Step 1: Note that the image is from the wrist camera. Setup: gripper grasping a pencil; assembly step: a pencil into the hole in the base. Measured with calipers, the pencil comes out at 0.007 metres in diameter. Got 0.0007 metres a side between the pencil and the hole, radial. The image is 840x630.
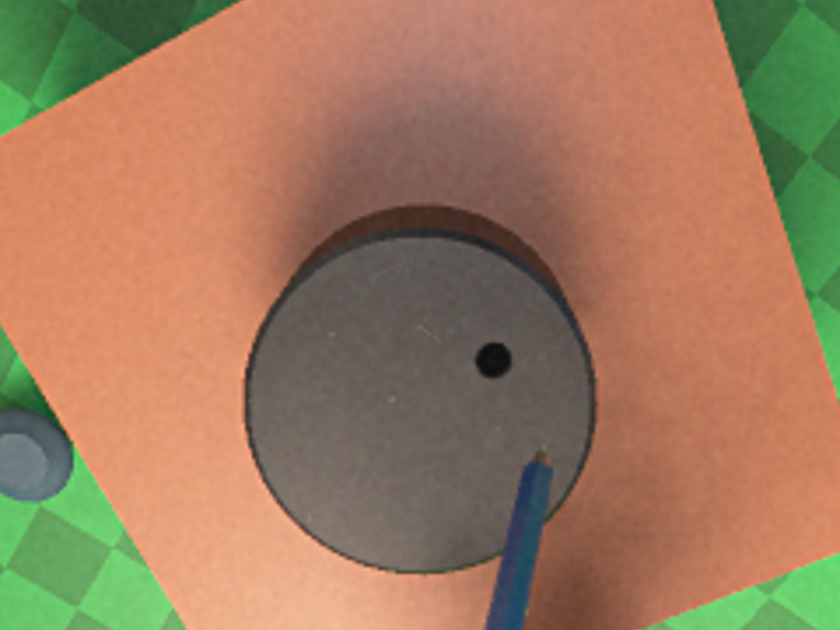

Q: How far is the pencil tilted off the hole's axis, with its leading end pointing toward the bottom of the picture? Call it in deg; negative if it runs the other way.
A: -9
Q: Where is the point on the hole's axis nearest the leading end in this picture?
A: (499, 401)
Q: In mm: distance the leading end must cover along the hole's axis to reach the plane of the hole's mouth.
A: Can't tell exactly from nearly end-on: probably 13 to 42 mm. A side view would settle it.
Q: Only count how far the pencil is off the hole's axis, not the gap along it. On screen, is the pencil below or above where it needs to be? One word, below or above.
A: below
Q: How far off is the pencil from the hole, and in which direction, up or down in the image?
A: 10.0 mm down
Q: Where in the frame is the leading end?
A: (543, 447)
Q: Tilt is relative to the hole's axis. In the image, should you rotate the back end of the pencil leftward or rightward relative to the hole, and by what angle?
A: Rightward, 9°
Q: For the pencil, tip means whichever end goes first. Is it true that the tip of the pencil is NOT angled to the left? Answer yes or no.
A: yes
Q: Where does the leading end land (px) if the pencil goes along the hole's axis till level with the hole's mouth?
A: (533, 402)
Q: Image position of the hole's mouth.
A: (493, 360)
